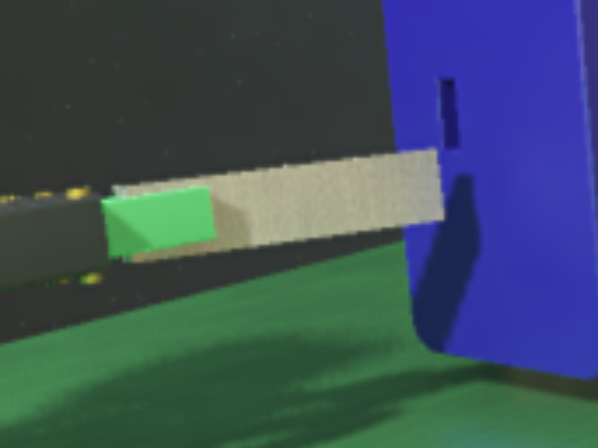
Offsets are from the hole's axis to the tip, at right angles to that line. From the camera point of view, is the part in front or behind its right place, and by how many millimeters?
In front, 7.0 mm
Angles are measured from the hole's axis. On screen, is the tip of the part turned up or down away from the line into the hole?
down
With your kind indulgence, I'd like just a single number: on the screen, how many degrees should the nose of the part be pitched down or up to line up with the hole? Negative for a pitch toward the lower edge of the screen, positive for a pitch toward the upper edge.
+2°
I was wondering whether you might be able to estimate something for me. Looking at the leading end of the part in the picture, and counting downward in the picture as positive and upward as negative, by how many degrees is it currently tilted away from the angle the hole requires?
+2°
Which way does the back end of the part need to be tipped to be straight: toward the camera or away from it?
The back end needs to be tipped toward the camera.
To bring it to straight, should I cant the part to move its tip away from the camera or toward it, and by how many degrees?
Tip away from the camera, 10°
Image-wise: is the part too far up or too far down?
Too far down
